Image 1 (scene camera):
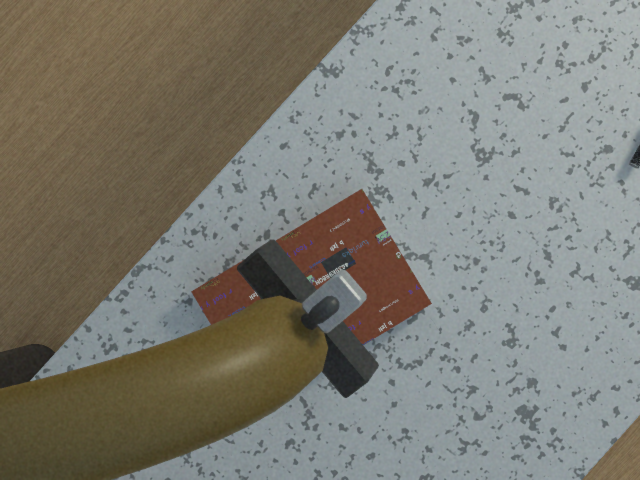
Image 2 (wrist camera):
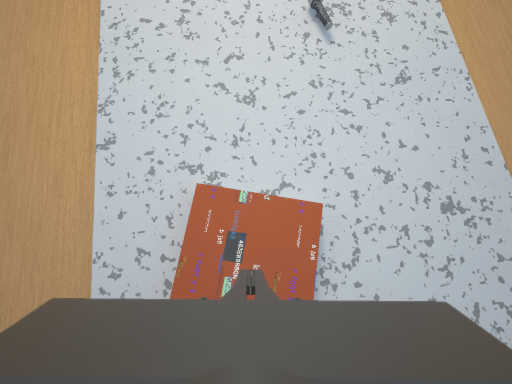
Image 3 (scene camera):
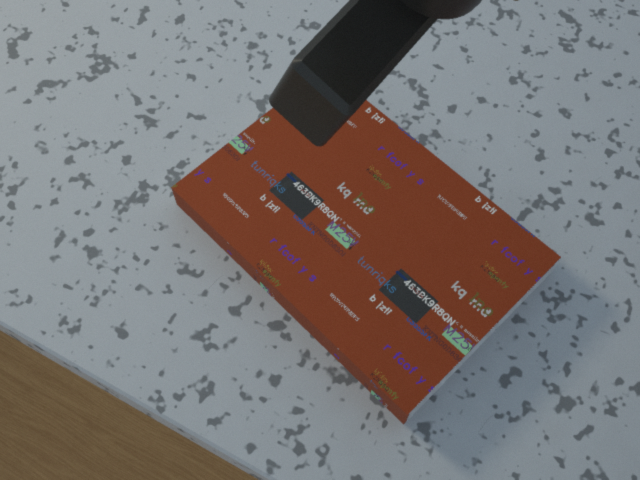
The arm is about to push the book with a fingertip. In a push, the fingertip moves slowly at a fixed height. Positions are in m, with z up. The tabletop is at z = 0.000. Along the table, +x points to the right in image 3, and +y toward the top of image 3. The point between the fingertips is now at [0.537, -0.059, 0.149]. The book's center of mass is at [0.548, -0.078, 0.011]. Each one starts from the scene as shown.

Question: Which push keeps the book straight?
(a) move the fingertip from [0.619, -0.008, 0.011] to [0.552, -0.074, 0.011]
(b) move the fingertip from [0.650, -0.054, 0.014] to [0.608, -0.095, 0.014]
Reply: (a)
